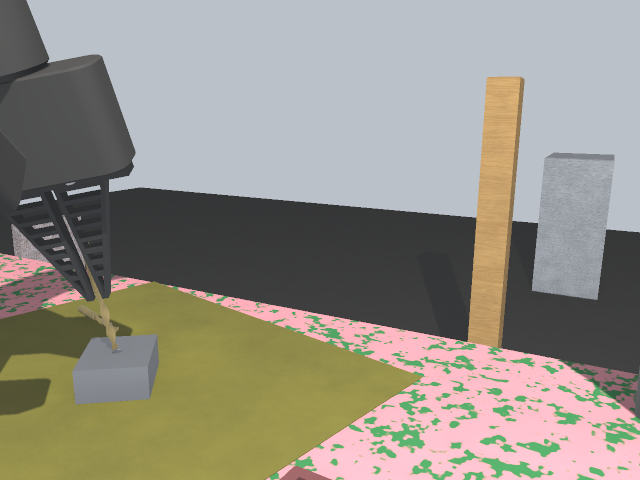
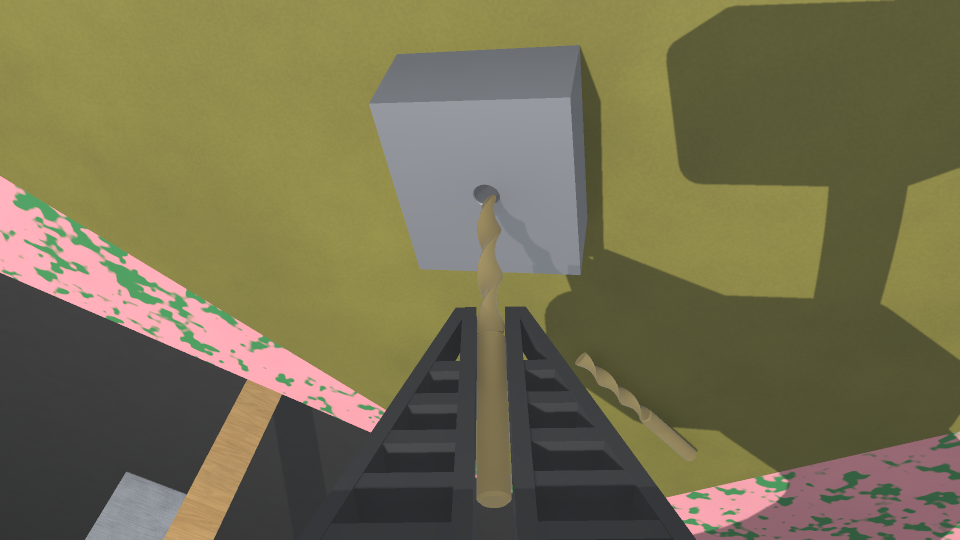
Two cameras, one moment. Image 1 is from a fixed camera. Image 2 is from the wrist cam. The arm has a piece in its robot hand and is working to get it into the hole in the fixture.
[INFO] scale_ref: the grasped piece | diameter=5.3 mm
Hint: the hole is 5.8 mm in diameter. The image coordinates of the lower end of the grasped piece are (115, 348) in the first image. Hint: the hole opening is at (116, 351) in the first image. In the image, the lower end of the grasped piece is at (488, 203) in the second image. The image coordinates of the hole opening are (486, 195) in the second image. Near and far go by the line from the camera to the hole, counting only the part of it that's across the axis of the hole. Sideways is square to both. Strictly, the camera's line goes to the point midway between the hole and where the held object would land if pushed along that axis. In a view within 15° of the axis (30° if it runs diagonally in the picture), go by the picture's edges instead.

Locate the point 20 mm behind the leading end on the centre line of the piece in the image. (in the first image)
(106, 318)

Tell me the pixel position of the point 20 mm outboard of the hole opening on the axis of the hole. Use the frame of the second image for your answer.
(468, 258)

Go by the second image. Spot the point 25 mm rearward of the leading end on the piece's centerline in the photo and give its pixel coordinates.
(490, 285)

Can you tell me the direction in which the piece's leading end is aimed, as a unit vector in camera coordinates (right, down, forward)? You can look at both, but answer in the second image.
[0.00, -0.72, 0.70]

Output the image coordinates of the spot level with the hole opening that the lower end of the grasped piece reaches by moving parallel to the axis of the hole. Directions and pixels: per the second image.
(490, 197)

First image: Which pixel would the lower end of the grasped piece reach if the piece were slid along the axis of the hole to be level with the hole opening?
(115, 351)

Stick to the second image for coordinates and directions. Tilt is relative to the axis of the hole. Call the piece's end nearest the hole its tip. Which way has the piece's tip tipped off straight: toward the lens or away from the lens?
Away from the lens, by 3°.

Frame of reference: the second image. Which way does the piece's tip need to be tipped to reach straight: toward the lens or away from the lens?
Toward the lens, by 3°.

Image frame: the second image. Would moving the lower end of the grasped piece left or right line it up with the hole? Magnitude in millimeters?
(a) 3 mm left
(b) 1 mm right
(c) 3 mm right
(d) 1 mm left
d

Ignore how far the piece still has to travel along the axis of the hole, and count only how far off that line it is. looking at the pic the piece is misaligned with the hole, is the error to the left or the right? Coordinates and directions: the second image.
to the right

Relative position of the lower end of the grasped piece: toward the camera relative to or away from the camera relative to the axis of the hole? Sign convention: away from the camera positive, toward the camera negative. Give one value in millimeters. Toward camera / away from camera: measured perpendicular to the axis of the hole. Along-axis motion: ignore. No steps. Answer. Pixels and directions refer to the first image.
1
